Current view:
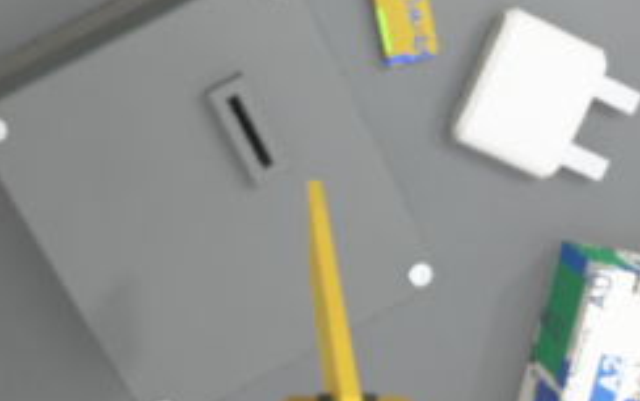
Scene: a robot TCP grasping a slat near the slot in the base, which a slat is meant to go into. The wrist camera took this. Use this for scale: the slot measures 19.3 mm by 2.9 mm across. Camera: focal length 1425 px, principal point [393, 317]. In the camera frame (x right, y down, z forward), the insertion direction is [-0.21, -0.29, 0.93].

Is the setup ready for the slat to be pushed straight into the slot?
No. Tilt the slat's tail end 7° right and 5° up in the image, pivoting on its leading end. Twist it 26° counterclockwise, as seen from its tail end. Shift the slat 2.9 mm left and 5.6 mm up in the image. Then slide it straight in.
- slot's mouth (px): [250, 132]
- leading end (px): [314, 227]
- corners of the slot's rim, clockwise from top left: [226, 99], [237, 94], [273, 164], [263, 169]
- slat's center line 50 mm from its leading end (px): [329, 326]

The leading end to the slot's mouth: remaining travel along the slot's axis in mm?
Hard to tell from nearly end-on: about 54 to 90 mm. A side view would settle it.
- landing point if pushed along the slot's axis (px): [262, 154]
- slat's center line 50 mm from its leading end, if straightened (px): [364, 298]
